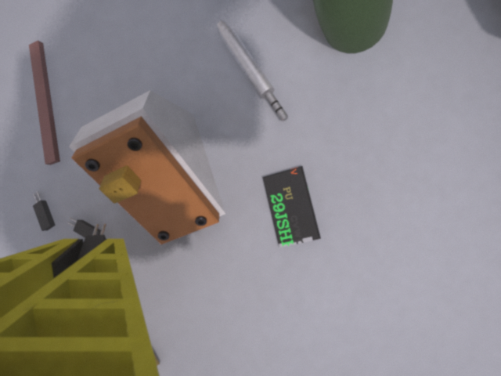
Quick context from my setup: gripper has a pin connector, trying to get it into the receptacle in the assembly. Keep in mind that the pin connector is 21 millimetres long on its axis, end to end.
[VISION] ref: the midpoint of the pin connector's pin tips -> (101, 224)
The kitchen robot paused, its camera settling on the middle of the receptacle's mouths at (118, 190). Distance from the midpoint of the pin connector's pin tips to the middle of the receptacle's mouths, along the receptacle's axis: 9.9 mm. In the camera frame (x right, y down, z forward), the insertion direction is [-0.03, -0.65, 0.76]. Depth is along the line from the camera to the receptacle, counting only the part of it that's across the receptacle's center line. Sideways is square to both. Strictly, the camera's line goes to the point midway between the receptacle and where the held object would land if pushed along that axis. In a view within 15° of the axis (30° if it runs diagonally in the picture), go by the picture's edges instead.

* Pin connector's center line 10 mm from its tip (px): (94, 246)
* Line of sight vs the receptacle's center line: 44 degrees
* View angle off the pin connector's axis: 49 degrees
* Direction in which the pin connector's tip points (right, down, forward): [-0.08, -0.65, 0.75]
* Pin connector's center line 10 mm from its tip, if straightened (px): (92, 246)
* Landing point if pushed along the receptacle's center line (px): (108, 205)
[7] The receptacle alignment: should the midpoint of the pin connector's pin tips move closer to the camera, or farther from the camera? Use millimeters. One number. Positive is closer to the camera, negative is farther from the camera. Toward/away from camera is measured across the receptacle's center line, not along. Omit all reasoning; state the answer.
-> 8.7
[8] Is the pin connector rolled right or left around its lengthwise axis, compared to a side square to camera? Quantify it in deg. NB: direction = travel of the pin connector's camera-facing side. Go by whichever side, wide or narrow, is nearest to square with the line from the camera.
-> Unclear from this view: somewhere between 35 degrees left and 2 degrees left. A closer look or another angle would help.
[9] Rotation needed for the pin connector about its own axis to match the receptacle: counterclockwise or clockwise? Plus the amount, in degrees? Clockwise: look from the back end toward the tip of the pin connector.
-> Can't tell exactly from this view: somewhere between 7 degrees counterclockwise and 40 degrees counterclockwise. A closer look or another angle would help.
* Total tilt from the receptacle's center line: 3 degrees
